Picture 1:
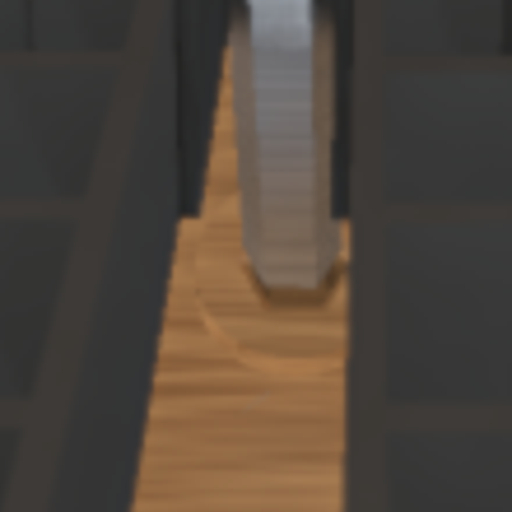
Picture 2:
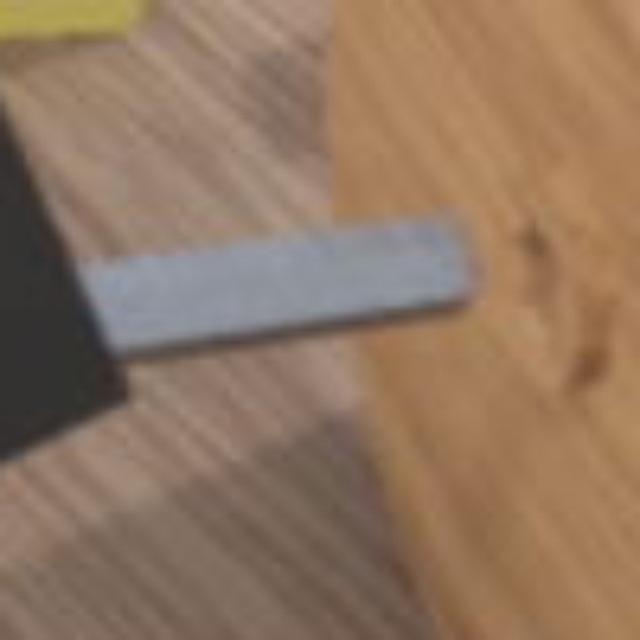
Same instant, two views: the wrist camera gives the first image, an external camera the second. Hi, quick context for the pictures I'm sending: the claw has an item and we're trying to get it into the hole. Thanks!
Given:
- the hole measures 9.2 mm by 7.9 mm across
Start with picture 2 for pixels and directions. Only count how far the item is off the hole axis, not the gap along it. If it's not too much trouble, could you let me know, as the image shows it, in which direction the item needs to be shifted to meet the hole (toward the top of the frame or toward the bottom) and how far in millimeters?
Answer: Toward the bottom of the frame, 2.3 mm
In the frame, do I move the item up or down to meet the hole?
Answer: down
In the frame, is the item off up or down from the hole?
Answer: up
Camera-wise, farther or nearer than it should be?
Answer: Nearer
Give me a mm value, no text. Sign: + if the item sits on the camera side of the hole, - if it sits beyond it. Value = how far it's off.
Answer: 2.0
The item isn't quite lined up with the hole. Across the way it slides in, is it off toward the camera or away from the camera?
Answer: toward
